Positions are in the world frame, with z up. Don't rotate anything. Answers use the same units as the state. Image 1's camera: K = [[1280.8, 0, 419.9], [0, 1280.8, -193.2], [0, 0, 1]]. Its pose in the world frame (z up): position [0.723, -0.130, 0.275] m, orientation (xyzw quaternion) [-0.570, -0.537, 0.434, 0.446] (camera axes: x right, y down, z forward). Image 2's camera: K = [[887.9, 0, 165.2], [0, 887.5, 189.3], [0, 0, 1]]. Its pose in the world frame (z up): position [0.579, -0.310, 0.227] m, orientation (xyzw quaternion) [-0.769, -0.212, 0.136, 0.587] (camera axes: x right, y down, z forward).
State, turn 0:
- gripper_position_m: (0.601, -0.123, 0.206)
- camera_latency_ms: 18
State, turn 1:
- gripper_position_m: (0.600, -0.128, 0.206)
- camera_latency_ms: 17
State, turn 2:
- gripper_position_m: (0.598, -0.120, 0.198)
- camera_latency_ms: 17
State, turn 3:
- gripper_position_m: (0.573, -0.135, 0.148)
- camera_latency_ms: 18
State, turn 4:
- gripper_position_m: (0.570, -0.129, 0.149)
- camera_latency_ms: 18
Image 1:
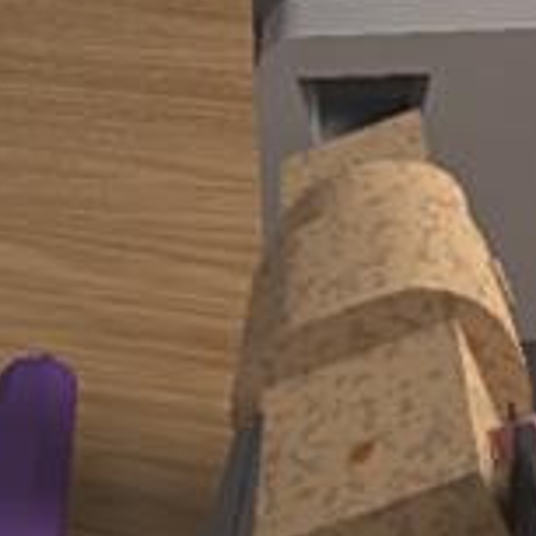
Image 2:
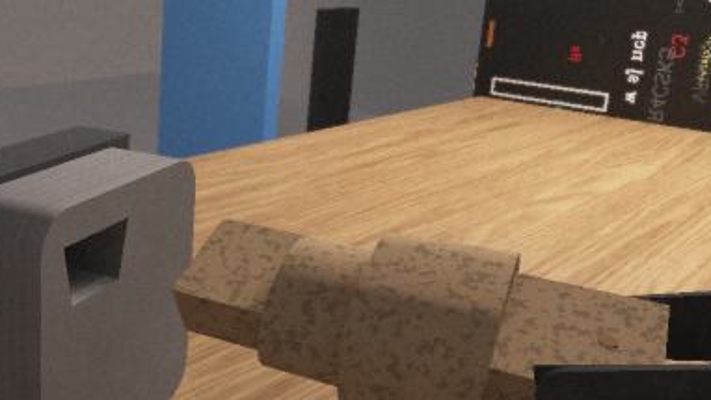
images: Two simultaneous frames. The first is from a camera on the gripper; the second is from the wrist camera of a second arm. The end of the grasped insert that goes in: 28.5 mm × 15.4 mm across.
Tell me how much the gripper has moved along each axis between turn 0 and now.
(-0.031, -0.006, -0.057)

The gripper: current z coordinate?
0.149

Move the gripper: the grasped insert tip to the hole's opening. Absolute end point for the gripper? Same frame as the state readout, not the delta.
(0.541, -0.129, 0.146)
